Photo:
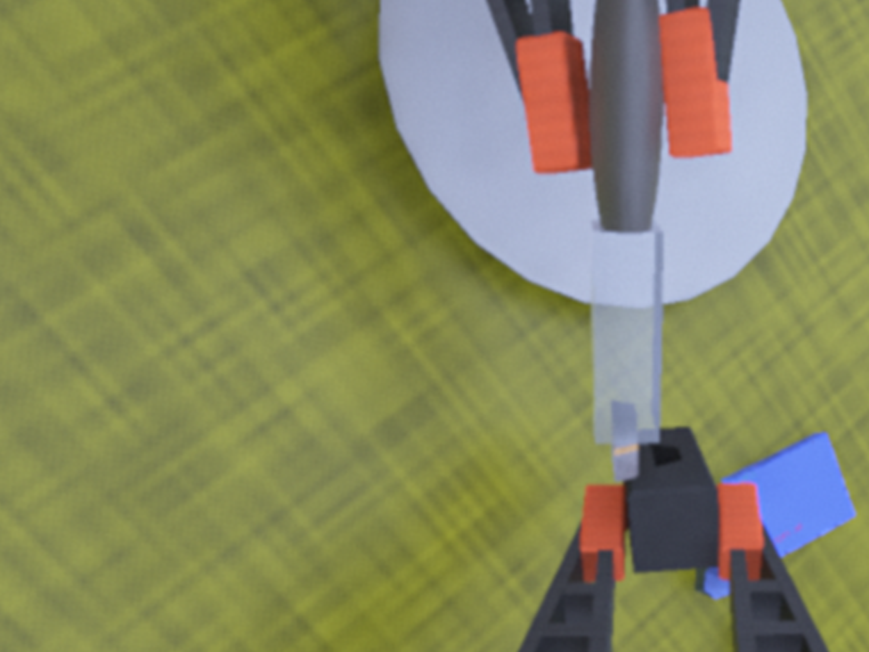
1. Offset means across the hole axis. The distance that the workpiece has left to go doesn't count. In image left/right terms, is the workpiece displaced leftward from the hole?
Yes
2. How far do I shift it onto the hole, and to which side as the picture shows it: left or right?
8 mm to the right
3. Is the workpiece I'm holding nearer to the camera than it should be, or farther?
It's nearer than it should be.
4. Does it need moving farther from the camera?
Yes.
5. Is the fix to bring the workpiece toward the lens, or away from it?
Away from the lens, 18 mm.
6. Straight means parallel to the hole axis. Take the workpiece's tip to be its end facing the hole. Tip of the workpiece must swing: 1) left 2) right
2
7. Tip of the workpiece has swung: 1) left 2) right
1
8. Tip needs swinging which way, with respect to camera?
Toward the camera.
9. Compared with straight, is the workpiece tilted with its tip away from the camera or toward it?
It's tilted with its tip away from the camera.
